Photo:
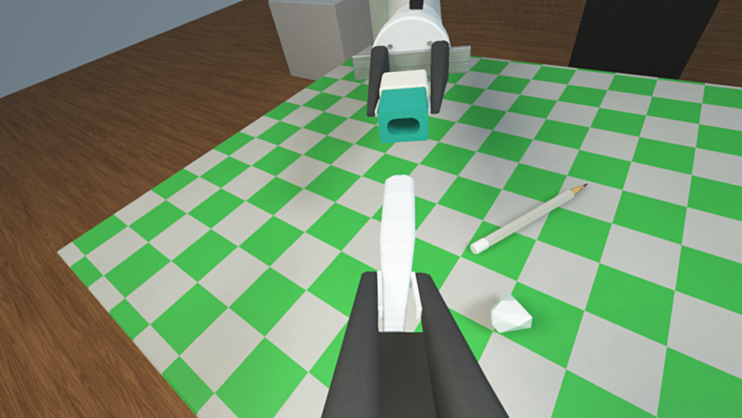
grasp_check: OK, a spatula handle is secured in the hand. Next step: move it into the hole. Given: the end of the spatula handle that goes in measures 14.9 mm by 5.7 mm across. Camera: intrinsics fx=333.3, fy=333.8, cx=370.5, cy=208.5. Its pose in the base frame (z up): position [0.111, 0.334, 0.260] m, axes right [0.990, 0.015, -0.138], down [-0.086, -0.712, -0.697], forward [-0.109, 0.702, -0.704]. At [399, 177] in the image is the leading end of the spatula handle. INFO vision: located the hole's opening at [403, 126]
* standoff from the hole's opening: 47.0 mm

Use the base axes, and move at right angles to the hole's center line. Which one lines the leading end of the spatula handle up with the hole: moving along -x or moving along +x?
+x

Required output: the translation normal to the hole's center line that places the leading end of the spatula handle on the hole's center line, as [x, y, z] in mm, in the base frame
[1.4, 0.5, 5.7]

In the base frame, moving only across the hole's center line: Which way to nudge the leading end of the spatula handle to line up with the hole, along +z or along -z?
+z

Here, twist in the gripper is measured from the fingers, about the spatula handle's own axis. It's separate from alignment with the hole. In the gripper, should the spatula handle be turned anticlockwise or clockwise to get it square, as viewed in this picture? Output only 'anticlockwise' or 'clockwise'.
clockwise

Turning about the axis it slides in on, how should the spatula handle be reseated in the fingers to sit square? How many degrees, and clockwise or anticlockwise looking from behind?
9 degrees clockwise

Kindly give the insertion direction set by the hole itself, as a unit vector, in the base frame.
[0.06, 0.99, -0.10]

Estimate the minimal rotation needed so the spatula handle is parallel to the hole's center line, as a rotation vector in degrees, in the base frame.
[0, 0, 0]

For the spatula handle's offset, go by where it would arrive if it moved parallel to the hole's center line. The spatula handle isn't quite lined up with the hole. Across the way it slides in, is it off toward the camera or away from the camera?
away

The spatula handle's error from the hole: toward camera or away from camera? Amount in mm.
Away from camera, 5.8 mm.

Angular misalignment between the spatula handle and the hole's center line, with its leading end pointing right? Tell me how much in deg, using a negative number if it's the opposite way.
0
